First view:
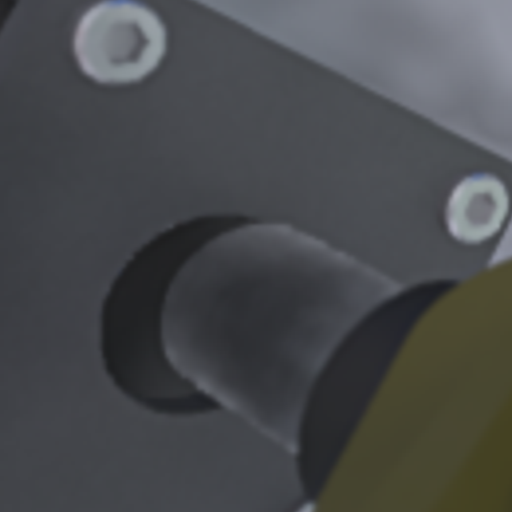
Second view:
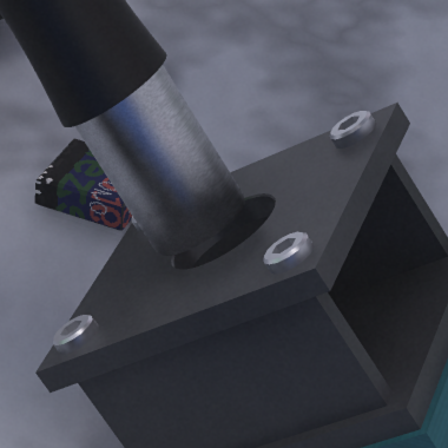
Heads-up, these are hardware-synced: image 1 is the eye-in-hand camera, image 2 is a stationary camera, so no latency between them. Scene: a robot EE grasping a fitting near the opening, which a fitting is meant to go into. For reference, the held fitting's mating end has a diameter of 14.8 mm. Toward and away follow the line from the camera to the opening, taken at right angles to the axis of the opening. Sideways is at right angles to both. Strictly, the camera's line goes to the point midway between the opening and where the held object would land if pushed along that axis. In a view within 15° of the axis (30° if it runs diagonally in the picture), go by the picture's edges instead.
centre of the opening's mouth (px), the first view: (207, 315)
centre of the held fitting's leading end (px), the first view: (248, 306)
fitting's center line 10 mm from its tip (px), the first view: (311, 344)
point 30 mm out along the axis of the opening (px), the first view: (419, 426)
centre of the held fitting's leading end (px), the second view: (201, 226)
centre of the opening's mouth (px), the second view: (222, 231)
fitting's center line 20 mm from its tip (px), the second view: (127, 109)
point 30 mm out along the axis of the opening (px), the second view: (107, 58)
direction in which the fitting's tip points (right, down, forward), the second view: [0.53, 0.79, 0.30]
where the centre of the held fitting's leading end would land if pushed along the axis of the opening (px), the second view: (211, 241)
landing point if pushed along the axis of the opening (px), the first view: (231, 297)

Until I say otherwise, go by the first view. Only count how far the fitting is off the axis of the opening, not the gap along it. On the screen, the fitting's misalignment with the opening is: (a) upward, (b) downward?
(a) upward

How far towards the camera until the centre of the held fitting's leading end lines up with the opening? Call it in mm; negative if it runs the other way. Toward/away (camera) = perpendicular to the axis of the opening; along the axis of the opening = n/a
1

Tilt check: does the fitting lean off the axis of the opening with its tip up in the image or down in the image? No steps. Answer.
up

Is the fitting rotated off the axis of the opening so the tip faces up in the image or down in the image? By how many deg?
2° up

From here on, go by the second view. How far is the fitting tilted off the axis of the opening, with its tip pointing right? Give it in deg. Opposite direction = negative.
-1
